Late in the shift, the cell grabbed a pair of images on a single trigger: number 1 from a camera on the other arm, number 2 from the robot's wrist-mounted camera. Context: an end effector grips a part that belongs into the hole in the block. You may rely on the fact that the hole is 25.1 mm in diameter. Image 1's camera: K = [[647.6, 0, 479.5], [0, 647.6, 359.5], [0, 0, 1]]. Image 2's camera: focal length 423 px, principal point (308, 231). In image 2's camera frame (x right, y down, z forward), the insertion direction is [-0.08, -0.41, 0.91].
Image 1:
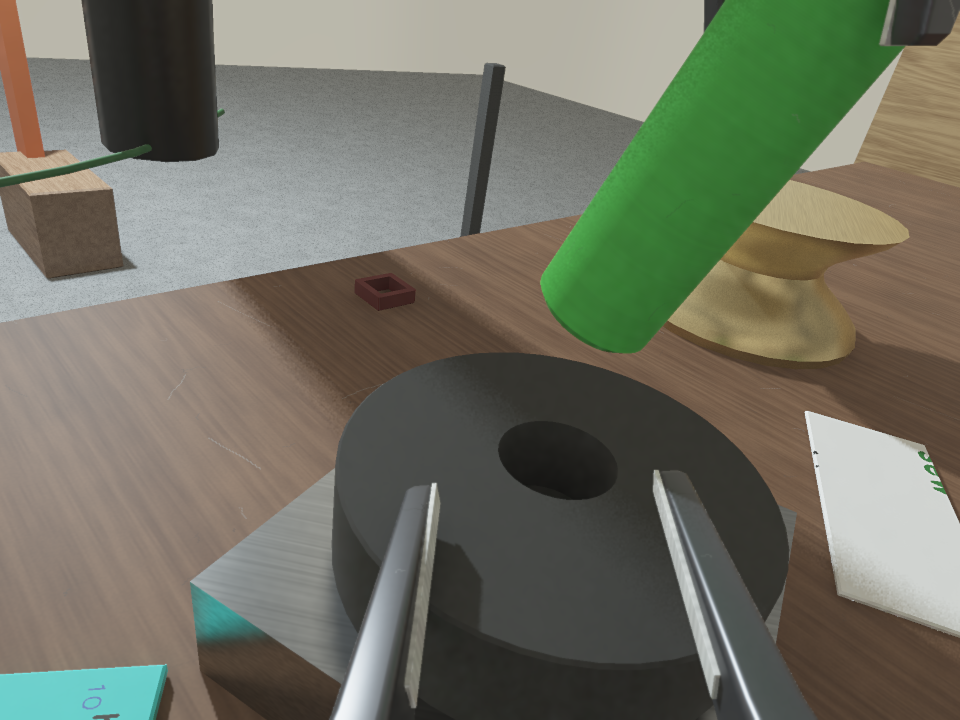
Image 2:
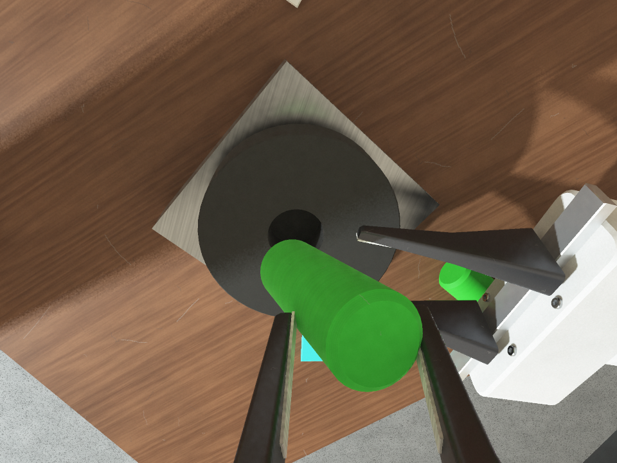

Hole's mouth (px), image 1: (558, 457)
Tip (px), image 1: (588, 315)
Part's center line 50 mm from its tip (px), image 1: (780, 64)
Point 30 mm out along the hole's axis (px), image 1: (592, 330)
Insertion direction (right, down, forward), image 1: [-0.15, 0.85, 0.50]
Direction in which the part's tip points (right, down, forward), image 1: [-0.45, 0.67, 0.59]
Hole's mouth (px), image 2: (296, 235)
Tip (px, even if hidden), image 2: (289, 268)
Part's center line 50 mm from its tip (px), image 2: (338, 310)
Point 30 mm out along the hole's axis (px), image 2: (300, 268)
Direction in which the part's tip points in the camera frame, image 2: [-0.30, -0.13, 0.94]
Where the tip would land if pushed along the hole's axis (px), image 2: (287, 234)
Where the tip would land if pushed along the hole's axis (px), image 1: (554, 445)
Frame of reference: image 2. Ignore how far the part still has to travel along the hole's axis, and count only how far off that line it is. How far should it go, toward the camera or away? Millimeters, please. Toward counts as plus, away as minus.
-0.9 mm
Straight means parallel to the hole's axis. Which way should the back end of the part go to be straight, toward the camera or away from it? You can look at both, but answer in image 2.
Away from the camera, by 14.9°.
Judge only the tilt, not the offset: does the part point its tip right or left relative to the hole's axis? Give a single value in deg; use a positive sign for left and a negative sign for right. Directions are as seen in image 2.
14.4
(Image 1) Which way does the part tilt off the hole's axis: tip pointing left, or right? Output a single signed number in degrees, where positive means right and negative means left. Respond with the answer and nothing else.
-20.0
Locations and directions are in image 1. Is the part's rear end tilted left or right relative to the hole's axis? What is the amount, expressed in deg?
Right, 20.0°
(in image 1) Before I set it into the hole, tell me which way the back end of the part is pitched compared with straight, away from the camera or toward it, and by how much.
Toward the camera by 5.0°
